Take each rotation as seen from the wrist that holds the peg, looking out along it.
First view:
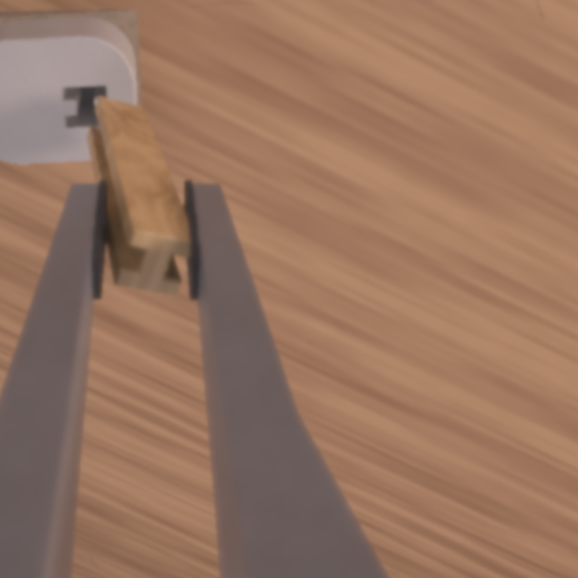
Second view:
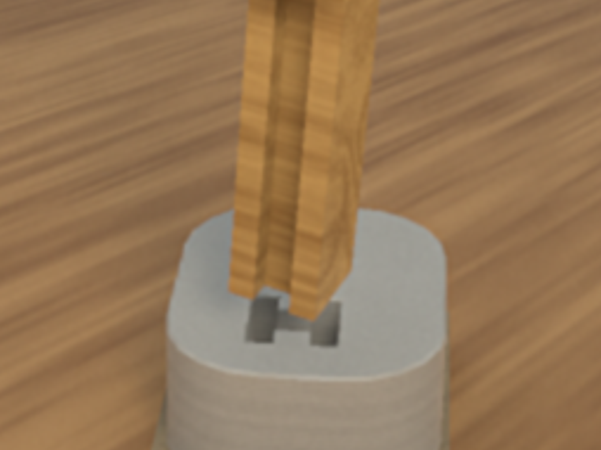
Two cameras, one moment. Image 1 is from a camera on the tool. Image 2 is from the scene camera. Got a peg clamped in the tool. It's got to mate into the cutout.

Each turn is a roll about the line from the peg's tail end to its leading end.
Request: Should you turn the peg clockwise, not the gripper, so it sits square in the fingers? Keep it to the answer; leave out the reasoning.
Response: No
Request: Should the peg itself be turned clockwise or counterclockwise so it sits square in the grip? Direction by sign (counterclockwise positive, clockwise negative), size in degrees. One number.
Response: 17
